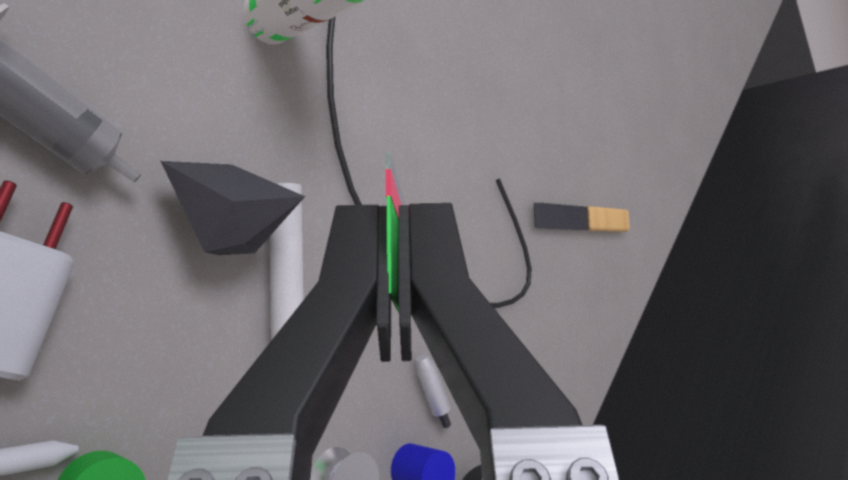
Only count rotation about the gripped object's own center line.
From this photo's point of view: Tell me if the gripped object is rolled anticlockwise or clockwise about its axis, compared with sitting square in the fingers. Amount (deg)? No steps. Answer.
Anticlockwise, 6°

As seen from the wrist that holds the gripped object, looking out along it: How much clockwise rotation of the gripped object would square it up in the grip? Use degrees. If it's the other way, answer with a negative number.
+6
